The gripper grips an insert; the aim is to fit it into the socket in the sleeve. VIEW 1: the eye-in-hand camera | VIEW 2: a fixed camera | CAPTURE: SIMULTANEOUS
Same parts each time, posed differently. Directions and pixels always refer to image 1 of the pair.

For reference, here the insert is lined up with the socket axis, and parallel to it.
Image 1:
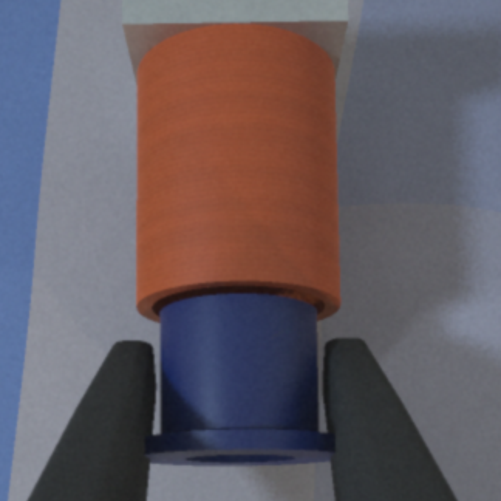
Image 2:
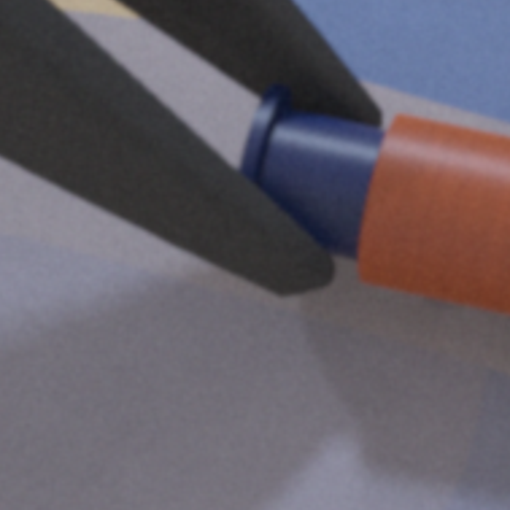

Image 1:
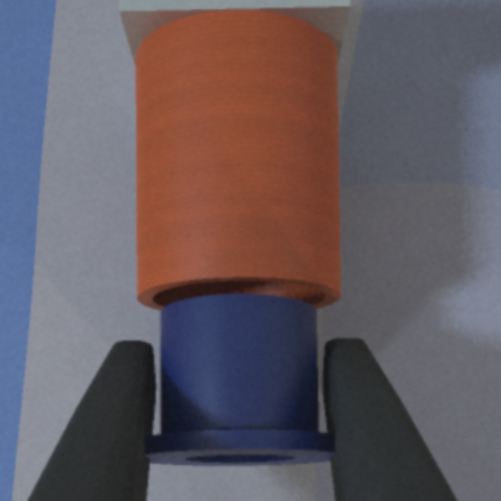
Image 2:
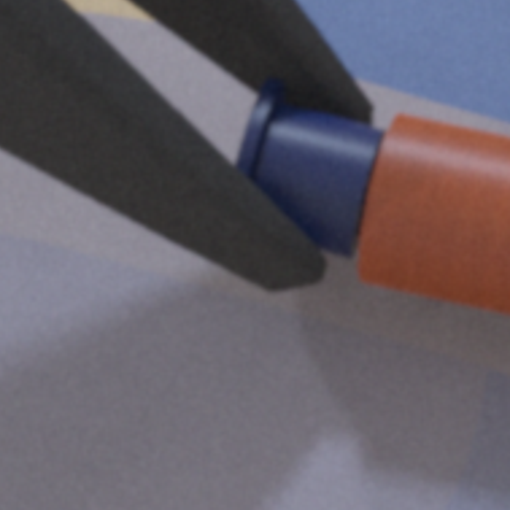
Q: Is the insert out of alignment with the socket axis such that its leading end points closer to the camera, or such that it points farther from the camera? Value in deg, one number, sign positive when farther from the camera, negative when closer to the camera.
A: +3.8

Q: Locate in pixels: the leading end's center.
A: (238, 314)

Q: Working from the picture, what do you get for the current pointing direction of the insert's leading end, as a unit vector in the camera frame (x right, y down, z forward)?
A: [-0.01, -0.99, 0.11]

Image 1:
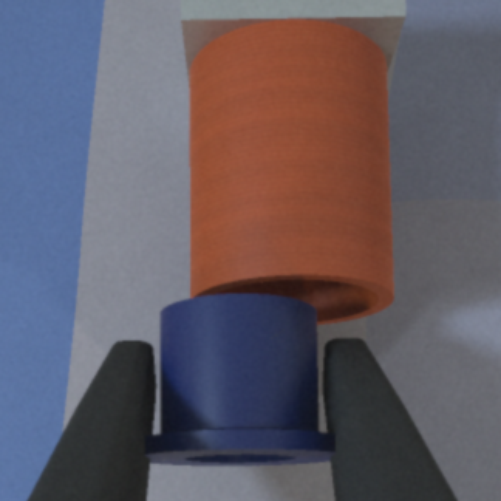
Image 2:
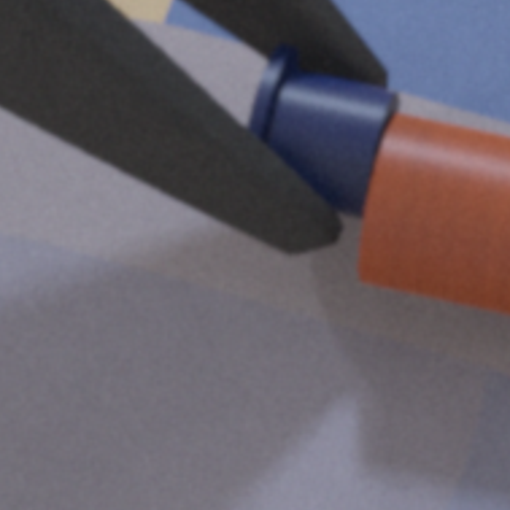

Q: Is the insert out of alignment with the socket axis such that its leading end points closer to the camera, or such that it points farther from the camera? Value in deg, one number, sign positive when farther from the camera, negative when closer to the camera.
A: 0.0

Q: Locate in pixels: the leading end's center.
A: (238, 314)

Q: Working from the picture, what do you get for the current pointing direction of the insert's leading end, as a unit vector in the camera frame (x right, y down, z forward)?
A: [-0.01, -0.99, 0.11]
